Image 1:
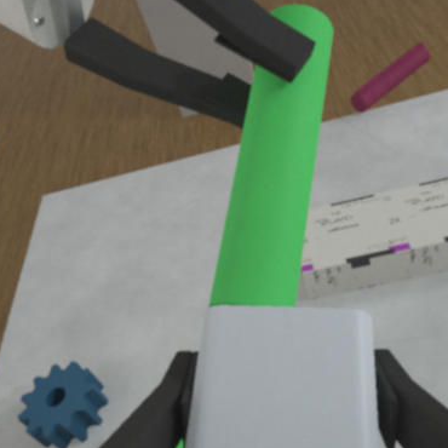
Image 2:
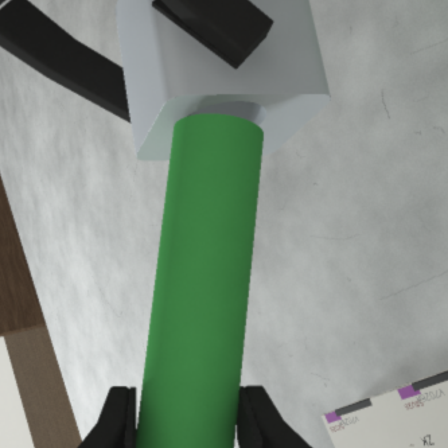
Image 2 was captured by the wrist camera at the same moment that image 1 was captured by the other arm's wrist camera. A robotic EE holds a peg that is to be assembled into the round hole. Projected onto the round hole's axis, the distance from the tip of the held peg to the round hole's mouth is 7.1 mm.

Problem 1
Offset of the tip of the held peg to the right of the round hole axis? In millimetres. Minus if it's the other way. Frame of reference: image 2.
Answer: -1.9
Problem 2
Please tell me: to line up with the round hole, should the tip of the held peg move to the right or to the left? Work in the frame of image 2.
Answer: Right
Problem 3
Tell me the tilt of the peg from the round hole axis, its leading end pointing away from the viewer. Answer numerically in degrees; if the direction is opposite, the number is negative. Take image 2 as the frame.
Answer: 0
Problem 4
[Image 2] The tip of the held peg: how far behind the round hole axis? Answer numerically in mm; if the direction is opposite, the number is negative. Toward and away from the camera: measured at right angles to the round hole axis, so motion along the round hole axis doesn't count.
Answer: -8.8
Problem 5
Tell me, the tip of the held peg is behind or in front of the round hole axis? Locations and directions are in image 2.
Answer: In front
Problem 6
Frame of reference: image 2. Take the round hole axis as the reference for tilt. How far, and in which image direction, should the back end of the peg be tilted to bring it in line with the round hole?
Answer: 15° to the right
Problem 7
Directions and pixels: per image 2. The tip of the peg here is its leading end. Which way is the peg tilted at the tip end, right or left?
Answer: Right
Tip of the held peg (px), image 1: (250, 314)
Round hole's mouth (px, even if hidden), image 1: (269, 339)
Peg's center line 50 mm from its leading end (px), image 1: (270, 193)
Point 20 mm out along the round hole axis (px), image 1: (272, 291)
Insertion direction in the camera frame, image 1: [-0.08, 0.82, -0.57]
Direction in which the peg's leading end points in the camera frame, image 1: [-0.16, 0.92, -0.35]
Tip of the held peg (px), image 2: (218, 132)
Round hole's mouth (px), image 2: (222, 122)
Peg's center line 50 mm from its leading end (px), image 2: (203, 272)
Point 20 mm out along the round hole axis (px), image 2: (231, 173)
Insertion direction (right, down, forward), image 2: [-0.14, -0.97, 0.21]
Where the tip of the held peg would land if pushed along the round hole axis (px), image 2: (215, 113)
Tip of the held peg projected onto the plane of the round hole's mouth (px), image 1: (249, 332)
